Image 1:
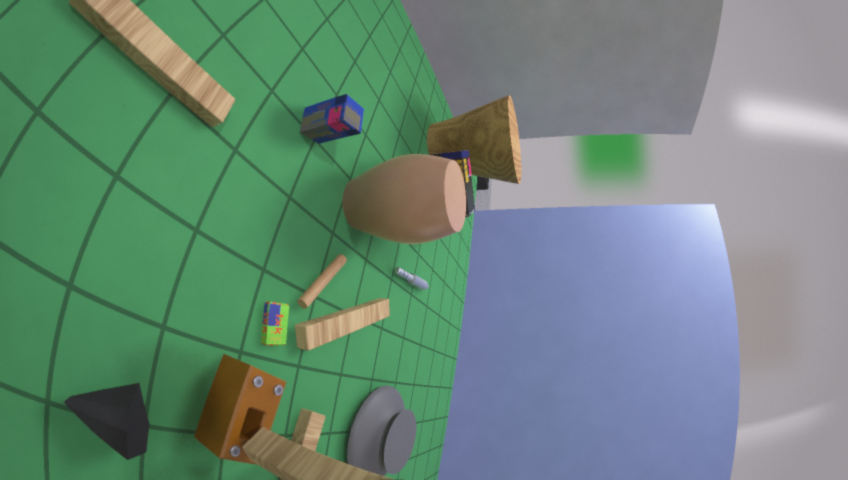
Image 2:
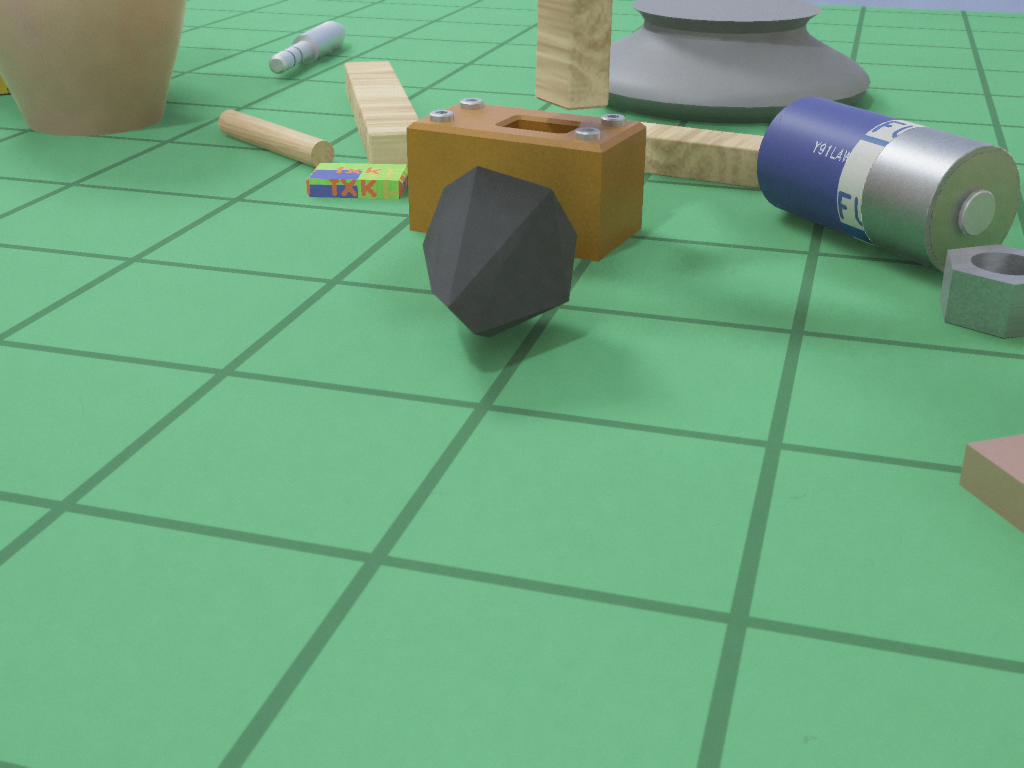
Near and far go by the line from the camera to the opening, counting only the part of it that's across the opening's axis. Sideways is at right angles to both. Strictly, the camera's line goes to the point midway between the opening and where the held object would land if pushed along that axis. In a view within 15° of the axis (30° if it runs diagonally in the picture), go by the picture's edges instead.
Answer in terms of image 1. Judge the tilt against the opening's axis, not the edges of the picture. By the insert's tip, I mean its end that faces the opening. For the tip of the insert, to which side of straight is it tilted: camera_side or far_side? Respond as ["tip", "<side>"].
["tip", "camera_side"]

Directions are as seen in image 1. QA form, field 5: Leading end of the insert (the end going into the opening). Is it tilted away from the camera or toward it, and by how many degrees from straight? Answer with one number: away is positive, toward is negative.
-2°

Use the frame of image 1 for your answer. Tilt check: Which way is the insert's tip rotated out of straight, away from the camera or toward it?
The tip is rotated 2° toward the camera.

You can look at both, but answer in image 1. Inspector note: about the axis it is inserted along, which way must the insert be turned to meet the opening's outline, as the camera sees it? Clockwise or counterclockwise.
counterclockwise

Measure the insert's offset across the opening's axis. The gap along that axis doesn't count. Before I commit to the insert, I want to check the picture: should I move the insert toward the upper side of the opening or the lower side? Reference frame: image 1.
Move it toward the upper side in the picture.

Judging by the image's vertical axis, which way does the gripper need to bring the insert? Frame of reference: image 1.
Up
